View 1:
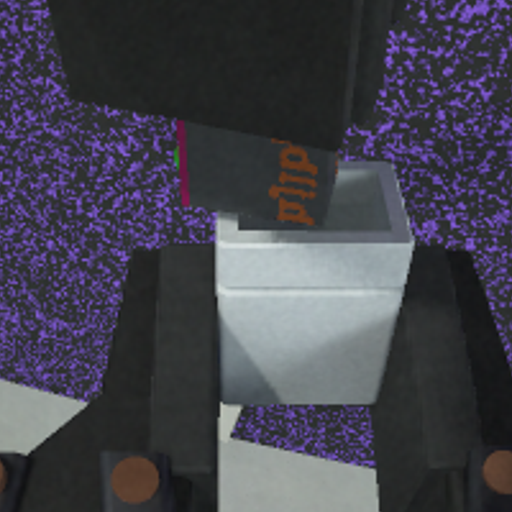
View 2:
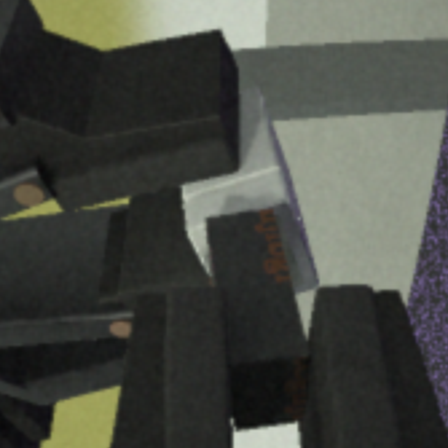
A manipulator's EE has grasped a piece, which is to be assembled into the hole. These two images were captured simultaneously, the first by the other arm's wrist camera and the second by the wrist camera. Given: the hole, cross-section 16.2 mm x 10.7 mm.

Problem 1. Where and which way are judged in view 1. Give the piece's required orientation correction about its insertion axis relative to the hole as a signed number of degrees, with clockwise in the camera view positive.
-15°
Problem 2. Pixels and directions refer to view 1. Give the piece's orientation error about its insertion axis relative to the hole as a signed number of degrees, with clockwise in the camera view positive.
15°
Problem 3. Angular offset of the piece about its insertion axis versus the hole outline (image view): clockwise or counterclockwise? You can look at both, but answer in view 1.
clockwise
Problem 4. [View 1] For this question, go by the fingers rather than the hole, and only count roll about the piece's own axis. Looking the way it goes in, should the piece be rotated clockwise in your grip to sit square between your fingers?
Yes
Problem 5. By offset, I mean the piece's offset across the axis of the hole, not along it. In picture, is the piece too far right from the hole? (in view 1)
No
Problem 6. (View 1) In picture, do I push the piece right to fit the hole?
Yes
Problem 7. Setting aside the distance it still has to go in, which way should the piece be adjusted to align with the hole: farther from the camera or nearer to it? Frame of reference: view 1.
Farther
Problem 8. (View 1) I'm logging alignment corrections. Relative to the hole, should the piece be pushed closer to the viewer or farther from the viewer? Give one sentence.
It should be pushed farther from the viewer.
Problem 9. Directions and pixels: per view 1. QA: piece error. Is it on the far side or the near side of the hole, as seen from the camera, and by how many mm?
Near side, 1.7 mm
